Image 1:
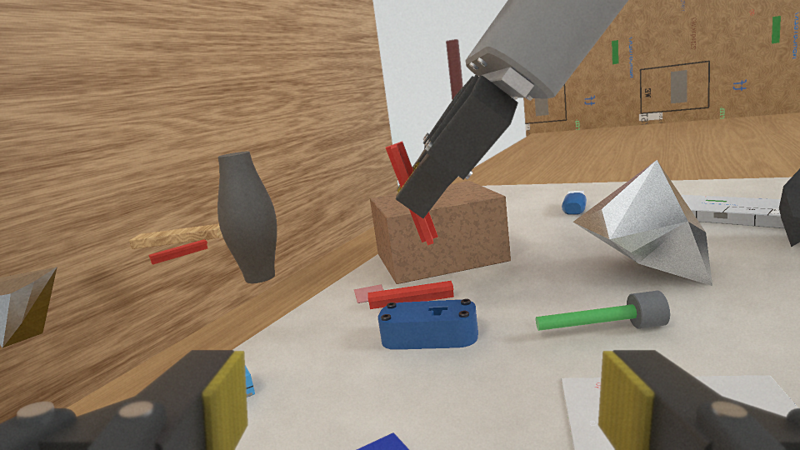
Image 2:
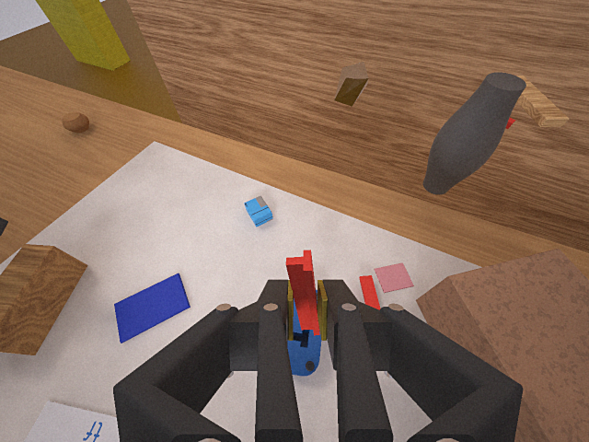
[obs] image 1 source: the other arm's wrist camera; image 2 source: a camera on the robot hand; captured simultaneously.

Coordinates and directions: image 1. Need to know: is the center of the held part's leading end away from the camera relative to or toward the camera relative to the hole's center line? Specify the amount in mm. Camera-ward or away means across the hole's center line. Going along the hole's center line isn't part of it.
5.2 mm away
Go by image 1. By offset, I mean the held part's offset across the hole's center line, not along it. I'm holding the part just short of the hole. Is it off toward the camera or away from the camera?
It's off away from the camera.
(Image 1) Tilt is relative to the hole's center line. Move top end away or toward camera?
away
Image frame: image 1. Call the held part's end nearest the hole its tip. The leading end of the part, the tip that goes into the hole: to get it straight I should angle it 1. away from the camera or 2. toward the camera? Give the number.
2
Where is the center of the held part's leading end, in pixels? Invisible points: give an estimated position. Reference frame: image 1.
(430, 241)
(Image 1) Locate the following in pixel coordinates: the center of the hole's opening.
(437, 310)
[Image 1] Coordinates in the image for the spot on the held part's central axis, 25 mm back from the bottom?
(414, 199)
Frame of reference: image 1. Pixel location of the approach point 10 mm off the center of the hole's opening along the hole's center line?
(435, 293)
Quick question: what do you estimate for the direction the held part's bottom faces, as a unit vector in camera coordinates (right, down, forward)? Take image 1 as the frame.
[0.35, 0.88, 0.33]
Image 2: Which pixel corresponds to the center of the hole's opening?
(300, 337)
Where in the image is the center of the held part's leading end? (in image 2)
(310, 326)
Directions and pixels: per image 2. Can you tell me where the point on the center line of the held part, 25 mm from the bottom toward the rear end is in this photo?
(306, 301)
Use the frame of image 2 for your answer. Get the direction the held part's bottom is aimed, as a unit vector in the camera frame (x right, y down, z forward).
[0.12, 0.72, 0.68]
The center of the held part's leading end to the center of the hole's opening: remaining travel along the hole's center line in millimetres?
38.2 mm
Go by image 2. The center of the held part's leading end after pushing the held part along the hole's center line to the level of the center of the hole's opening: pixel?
(308, 338)
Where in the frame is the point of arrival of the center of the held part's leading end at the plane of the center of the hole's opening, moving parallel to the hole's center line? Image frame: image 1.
(438, 306)
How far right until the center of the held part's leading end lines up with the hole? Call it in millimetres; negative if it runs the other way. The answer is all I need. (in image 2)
-5.2
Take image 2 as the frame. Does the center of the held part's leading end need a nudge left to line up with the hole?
yes
